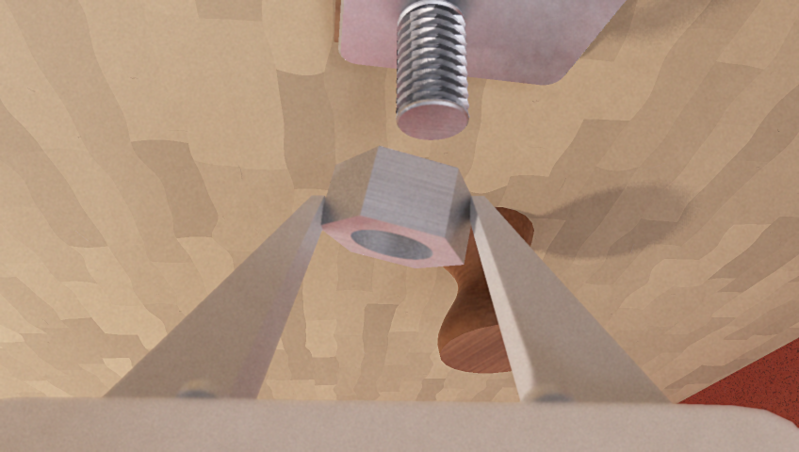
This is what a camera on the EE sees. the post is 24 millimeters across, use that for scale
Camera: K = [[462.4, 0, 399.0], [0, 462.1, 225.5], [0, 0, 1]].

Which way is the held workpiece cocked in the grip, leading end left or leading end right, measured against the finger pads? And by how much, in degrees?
Right, 12°
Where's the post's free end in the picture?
(432, 123)
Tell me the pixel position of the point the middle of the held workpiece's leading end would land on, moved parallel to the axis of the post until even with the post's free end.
(406, 125)
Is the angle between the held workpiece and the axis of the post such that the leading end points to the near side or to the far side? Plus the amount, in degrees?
Far side, 1°
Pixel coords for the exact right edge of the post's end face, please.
(466, 122)
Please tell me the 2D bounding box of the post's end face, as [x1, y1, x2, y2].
[398, 104, 466, 140]
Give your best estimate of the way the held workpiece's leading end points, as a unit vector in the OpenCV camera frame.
[0.22, -0.92, 0.32]
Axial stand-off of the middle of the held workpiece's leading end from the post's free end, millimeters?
20 mm
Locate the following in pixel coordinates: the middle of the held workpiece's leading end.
(406, 183)
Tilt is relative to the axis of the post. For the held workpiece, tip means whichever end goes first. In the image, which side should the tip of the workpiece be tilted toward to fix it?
Left
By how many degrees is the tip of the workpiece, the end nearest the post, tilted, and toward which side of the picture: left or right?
12° to the right
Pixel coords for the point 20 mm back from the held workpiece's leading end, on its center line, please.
(391, 244)
